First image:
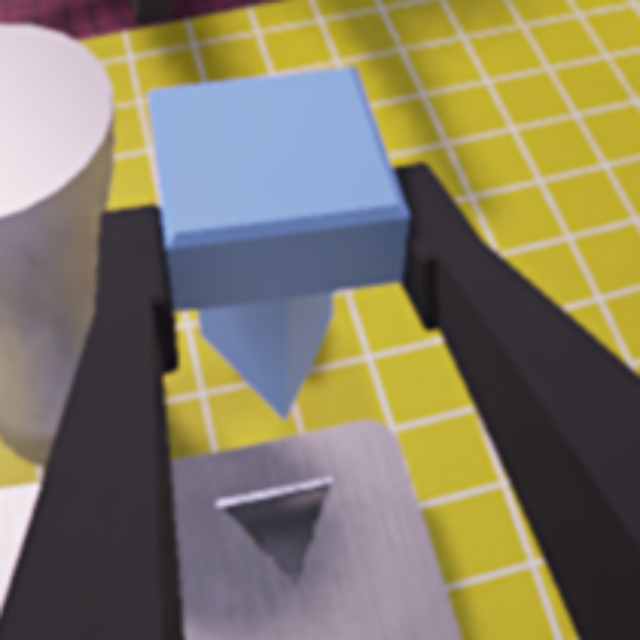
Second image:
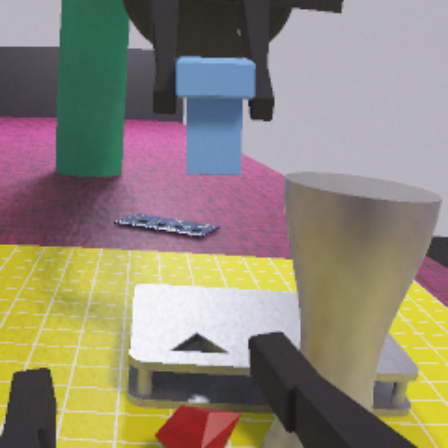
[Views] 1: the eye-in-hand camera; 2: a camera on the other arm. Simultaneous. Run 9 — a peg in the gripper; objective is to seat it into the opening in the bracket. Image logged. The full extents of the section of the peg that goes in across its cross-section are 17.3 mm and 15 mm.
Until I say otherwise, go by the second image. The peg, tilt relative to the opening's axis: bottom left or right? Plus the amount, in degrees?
right, 2°

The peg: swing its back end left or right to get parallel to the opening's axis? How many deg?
right, 2°

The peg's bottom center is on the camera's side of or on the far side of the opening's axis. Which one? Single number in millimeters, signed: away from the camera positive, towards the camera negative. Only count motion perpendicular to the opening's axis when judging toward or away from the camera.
+2.9

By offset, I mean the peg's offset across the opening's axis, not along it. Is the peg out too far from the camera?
Yes

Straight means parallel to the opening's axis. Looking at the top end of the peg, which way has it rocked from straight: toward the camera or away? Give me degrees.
Toward the camera, 4°

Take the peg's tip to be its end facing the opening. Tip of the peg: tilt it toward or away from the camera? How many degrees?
Toward, 4°

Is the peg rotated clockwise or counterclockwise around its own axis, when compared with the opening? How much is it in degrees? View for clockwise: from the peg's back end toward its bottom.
clockwise, 3°
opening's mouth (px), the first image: (281,521)
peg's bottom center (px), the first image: (272,358)
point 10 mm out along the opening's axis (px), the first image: (280,498)
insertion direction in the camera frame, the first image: [0.12, 0.70, 0.70]
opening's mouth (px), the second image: (199,345)
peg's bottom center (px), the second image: (212,172)
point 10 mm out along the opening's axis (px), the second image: (201,318)
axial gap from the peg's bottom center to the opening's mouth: 59.2 mm
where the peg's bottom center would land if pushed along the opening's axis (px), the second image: (199,342)
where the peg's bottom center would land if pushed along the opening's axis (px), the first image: (284,536)
